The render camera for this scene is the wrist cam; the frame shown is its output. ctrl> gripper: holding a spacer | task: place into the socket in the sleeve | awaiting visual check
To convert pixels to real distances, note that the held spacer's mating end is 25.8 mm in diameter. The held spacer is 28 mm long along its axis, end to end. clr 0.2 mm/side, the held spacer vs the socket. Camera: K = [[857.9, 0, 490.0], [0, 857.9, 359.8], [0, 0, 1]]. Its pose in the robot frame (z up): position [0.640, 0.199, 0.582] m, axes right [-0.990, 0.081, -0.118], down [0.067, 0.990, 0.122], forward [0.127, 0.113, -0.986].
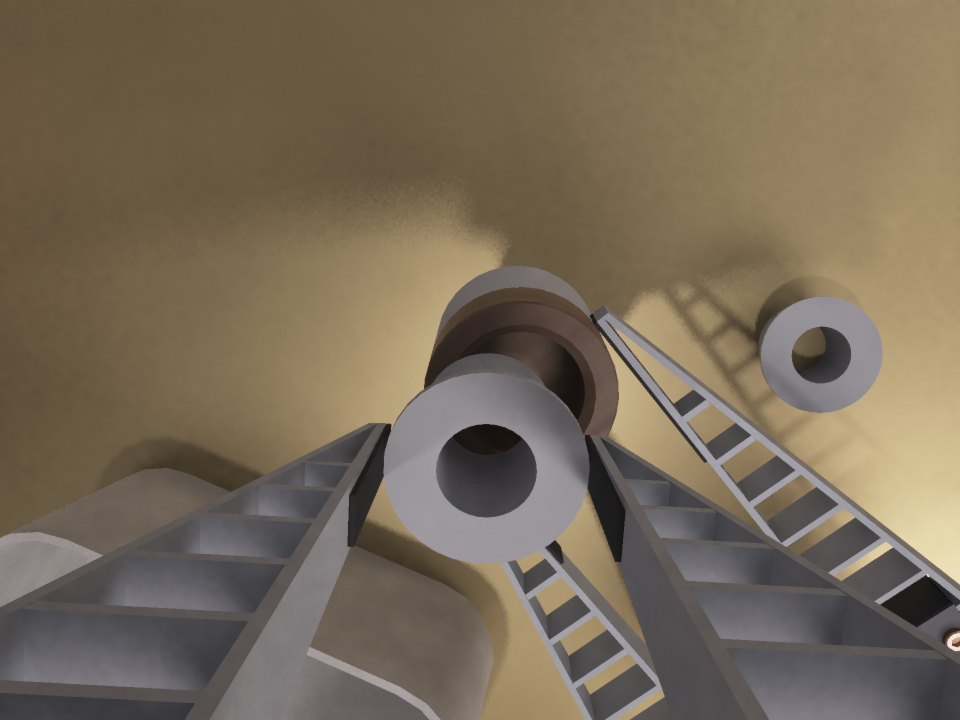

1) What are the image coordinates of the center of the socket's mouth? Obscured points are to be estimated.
(521, 397)
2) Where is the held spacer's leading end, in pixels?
(488, 415)
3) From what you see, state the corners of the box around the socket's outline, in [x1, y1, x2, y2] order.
[456, 334, 585, 457]
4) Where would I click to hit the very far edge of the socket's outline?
(522, 457)
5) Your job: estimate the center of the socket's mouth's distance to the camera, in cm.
17.3 cm
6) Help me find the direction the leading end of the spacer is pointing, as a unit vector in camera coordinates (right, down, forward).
[0.01, -0.27, 0.96]
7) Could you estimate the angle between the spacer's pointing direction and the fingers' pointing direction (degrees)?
7
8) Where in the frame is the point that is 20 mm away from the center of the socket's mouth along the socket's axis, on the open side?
(524, 432)
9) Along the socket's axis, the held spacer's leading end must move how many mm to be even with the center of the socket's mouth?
2.4 mm
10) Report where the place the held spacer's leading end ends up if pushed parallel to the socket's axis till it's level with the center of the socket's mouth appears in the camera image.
(488, 411)
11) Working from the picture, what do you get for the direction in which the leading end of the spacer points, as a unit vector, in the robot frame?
[0.10, -0.16, -0.98]
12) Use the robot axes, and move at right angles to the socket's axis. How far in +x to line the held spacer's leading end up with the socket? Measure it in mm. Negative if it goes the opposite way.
-6.9
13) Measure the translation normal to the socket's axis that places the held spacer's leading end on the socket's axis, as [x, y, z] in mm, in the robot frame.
[-6.9, -2.4, -0.3]
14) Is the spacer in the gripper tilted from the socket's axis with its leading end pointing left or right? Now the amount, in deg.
0 degrees
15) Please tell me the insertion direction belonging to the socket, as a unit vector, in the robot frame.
[0.10, -0.16, -0.98]
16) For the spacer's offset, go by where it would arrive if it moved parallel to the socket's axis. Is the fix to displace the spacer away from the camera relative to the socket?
No
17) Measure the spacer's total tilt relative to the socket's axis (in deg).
0
